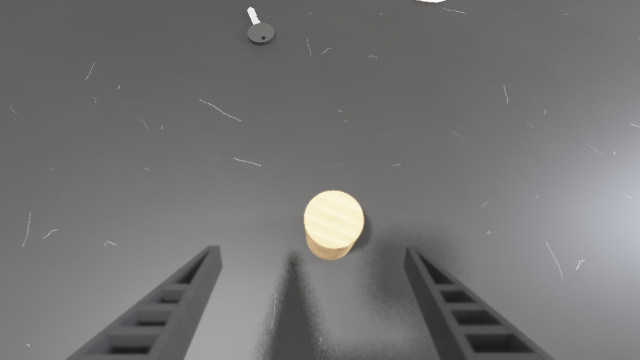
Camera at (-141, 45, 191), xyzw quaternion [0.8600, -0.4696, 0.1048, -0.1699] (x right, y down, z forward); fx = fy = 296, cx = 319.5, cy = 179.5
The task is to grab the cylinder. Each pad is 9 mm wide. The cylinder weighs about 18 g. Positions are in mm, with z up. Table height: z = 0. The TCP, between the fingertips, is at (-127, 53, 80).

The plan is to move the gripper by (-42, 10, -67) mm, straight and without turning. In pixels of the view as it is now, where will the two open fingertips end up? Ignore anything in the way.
(190, 333) and (316, 333)

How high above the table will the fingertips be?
14 mm

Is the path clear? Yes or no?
Yes

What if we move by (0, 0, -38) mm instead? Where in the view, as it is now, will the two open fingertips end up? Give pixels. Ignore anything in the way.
(243, 268) and (382, 268)

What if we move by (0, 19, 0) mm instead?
(182, 228) and (360, 229)

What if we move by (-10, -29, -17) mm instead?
(276, 327) and (449, 326)
